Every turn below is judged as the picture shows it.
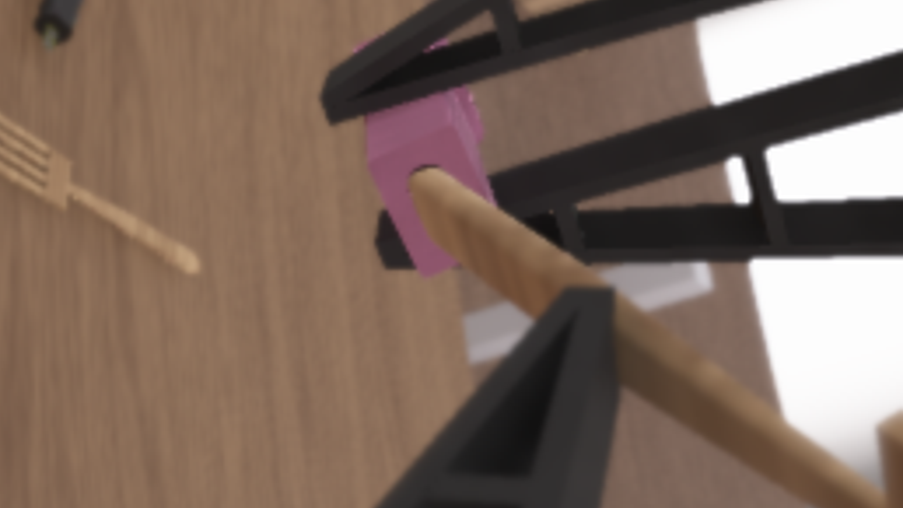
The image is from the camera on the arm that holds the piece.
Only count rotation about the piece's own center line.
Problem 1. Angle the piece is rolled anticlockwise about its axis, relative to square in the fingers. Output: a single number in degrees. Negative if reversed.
14
